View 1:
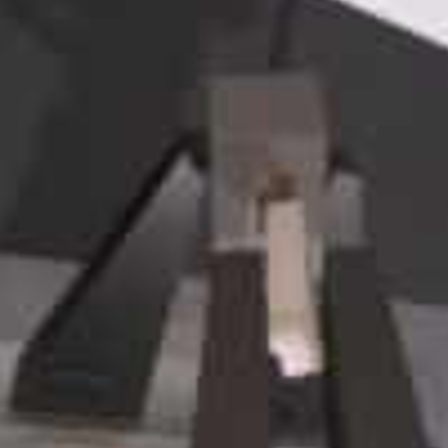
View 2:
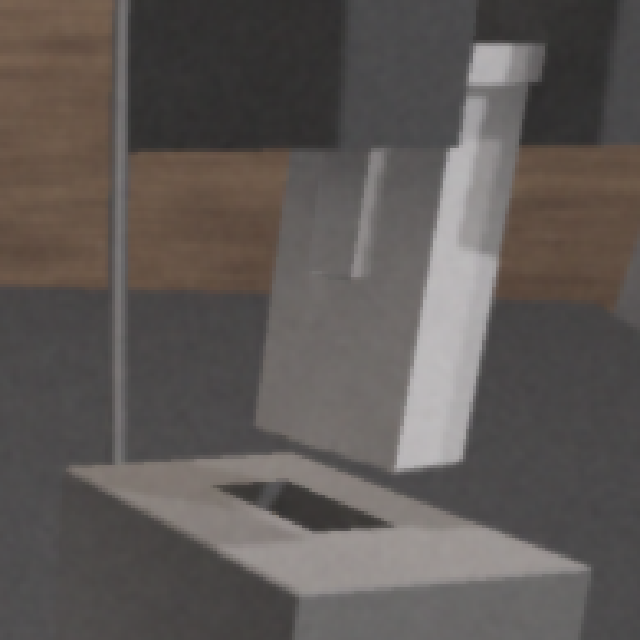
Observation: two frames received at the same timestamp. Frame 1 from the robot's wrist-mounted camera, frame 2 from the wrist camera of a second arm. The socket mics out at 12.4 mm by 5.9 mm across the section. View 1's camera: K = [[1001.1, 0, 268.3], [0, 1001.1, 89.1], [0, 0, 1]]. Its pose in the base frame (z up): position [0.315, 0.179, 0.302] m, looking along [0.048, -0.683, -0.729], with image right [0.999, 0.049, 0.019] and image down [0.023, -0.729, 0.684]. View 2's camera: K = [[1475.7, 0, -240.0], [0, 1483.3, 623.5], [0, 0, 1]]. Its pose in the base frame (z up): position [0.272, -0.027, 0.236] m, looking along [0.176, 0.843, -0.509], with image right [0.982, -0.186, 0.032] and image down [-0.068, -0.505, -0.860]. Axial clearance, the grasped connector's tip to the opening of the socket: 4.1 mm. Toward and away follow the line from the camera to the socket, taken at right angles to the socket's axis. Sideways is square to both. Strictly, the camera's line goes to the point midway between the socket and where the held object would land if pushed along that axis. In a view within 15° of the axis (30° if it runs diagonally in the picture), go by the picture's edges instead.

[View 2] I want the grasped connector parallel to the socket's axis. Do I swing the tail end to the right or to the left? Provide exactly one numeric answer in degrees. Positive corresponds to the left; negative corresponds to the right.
+1
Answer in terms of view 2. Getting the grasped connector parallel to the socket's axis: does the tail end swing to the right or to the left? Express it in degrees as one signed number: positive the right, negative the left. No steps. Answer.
-1
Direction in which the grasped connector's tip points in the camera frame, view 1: [-0.03, -0.56, 0.83]
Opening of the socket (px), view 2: (299, 504)
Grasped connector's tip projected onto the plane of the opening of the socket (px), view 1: (288, 213)
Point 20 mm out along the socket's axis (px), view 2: (337, 187)
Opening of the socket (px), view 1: (275, 205)
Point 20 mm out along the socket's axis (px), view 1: (279, 289)
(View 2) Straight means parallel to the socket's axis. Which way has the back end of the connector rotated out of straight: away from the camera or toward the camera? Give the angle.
Toward the camera, 2°
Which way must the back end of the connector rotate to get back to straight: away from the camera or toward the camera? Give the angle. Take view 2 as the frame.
Away from the camera, 2°
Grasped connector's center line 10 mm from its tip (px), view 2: (377, 288)
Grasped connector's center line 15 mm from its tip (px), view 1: (294, 296)
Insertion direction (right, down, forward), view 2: [0.01, 0.94, 0.33]
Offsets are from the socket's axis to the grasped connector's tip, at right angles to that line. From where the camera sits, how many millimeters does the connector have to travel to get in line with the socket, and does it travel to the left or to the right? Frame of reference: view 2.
2.8 mm, to the left
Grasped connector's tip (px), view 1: (289, 228)
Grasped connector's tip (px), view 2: (352, 446)
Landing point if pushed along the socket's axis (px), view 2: (344, 508)
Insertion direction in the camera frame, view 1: [-0.03, -0.53, 0.85]
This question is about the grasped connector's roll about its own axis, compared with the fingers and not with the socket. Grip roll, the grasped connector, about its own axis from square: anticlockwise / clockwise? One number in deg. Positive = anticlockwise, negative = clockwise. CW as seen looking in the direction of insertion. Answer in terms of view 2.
+11
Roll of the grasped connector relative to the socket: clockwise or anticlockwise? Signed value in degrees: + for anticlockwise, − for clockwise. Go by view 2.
+11
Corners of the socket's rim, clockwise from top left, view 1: (256, 175), (293, 175), (292, 234), (257, 235)
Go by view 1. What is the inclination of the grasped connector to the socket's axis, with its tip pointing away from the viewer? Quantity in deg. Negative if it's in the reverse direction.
-2
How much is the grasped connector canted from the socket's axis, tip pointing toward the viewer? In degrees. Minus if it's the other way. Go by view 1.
+2
